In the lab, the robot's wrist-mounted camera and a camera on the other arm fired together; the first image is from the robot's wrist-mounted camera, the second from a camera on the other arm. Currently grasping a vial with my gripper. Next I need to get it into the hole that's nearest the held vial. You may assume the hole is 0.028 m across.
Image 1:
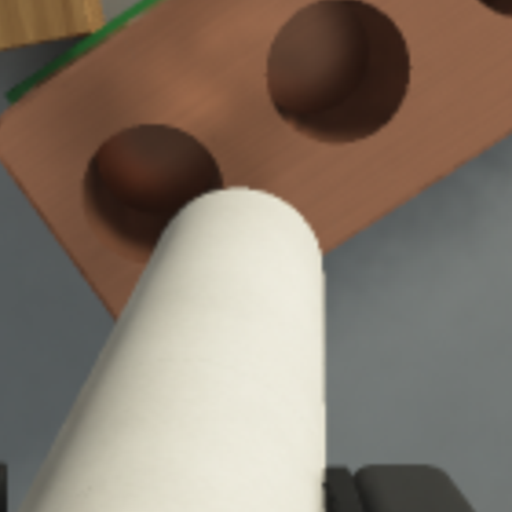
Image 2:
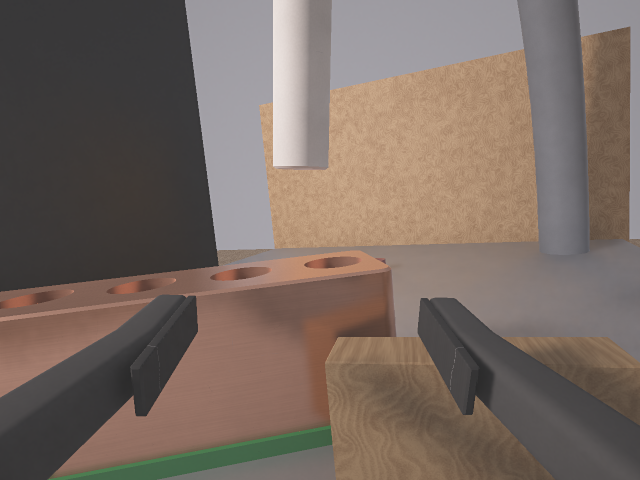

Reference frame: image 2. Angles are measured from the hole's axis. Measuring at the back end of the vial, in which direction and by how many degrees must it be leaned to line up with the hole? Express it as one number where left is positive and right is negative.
+6.4°

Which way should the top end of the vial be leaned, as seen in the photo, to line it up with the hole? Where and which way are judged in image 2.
Left

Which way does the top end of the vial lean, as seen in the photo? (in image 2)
Right

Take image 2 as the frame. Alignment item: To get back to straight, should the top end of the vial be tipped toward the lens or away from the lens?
The top end should be tipped 1.7° away from the lens.

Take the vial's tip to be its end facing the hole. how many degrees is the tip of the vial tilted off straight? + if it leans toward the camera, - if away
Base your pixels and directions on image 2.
-1.7°

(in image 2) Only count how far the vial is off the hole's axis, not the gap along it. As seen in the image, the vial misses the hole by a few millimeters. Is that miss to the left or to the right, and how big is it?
To the left, 11 mm

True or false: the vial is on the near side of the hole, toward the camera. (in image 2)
False

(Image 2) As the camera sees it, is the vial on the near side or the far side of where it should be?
the far side

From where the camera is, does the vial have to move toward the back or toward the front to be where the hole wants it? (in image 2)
front
